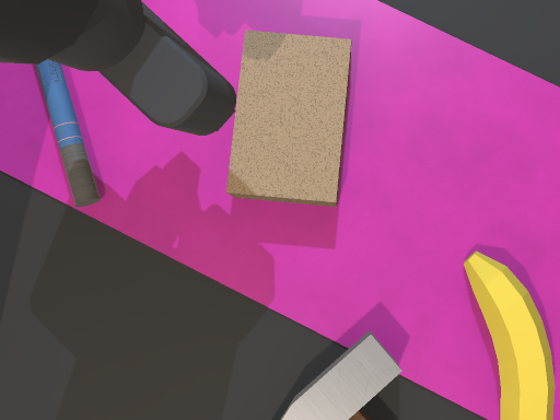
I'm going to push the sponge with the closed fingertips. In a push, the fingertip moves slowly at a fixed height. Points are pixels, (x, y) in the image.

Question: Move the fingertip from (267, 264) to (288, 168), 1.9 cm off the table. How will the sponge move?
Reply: It slides along with almost no turn.
